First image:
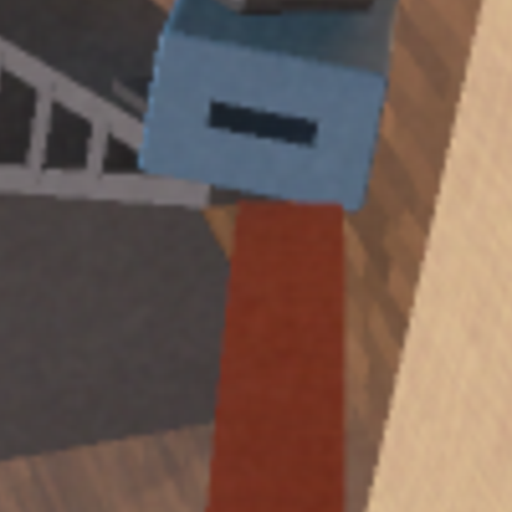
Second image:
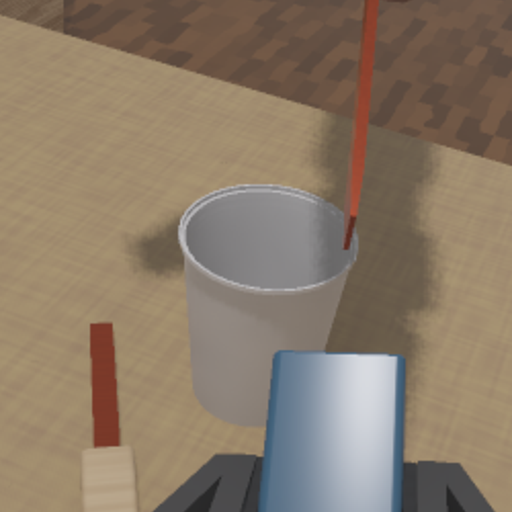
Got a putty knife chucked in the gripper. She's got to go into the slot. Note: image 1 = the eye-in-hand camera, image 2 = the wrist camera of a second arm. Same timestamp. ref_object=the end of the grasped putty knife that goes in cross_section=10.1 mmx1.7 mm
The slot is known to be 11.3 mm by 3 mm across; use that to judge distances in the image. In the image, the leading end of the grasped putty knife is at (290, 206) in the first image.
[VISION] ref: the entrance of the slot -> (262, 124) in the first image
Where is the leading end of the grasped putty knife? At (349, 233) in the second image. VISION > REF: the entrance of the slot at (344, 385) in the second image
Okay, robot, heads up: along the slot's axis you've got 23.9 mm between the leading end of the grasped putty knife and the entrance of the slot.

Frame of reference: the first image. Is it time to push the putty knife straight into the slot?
Not yet. Tilt the putty knife's rear end 3.3 degrees to the left, pivoting on its leading end. Roll it 8.8 degrees clockwise, as seen from its rear end. Move the putty knife 0.004 m to the left and 0.001 m further from the camera. Then push it straight in.
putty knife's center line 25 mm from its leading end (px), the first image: (285, 318)
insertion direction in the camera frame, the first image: [0.05, -0.33, 0.94]
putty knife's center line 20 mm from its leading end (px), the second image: (360, 121)
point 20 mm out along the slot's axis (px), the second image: (352, 243)
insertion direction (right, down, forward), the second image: [-0.05, 0.85, -0.52]
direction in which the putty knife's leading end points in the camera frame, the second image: [-0.07, 0.82, -0.57]
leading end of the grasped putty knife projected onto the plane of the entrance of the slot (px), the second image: (339, 396)
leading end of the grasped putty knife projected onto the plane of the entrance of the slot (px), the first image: (307, 124)
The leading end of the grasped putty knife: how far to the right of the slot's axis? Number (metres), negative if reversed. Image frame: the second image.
-0.001
